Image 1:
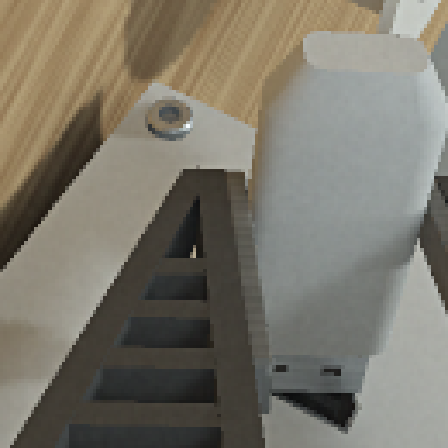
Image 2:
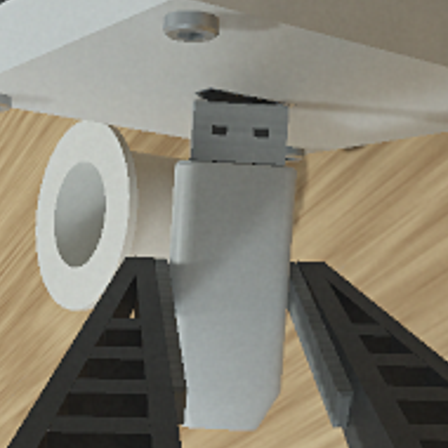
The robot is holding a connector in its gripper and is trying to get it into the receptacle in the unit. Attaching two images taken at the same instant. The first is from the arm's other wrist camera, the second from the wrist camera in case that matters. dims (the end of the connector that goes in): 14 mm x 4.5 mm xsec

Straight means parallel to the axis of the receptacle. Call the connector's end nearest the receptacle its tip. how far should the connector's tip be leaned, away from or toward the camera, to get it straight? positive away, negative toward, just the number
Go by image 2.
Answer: +8°
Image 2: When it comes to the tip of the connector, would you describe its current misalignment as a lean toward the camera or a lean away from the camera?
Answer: Toward
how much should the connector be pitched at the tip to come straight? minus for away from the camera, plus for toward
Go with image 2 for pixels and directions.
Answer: -8°
